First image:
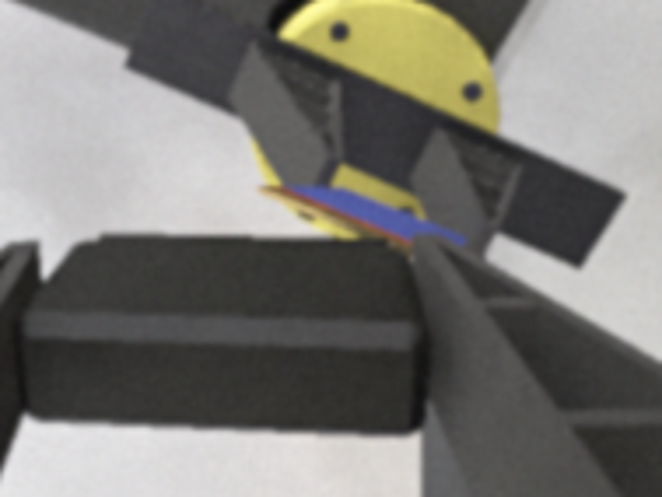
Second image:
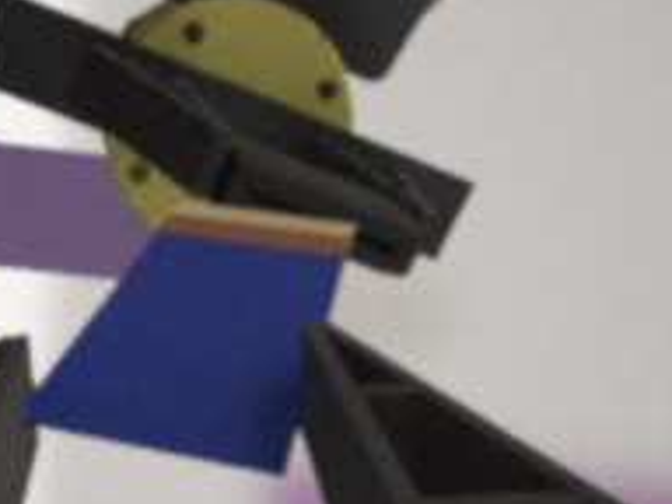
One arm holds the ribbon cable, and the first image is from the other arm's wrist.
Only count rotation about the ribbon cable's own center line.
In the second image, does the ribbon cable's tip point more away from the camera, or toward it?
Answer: away

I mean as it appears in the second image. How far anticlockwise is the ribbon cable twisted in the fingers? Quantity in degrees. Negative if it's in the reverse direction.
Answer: -3

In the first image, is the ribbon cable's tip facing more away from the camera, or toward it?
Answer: toward

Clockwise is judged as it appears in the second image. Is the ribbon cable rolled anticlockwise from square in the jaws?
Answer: no
